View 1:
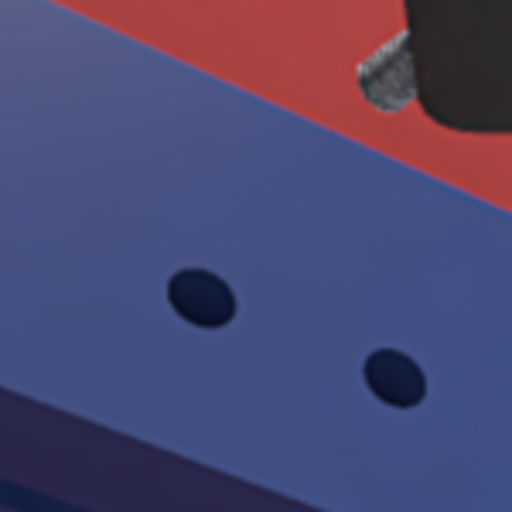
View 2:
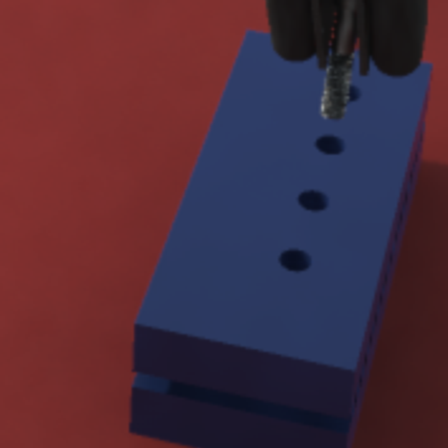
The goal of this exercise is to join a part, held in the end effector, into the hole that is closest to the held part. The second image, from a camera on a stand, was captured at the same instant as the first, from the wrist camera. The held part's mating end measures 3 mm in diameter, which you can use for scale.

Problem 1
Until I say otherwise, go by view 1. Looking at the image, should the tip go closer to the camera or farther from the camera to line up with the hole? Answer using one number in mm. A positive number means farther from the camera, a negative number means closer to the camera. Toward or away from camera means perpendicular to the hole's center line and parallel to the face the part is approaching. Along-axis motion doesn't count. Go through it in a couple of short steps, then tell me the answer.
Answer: View 1: tip at [379, 88], hole at [202, 298]
View 2: tip at [332, 114], hole at [295, 260]
Let g be the gap along the axis, d the offset away from view 1's camera, and s the offset to the right in view 1
s ≈ 0.8 mm
In view 1 it looks 13.2 mm out along the axis: 0.65 g + 0.76 d = 13.2
In view 2 it looks 2.8 mm across the axis (right is positive): -0.91 d + 0.41 s = 2.8
Solving: g = 23.5 mm, d = -2.7 mm
Final answer: 2.7
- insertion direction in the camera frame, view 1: [-0.57, 0.54, 0.62]
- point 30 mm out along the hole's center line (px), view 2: [313, 65]
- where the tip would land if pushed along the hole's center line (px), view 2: [317, 264]
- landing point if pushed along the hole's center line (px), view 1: [192, 336]
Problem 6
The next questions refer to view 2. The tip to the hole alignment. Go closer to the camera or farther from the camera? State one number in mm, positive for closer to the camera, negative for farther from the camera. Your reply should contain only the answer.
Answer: -0.3
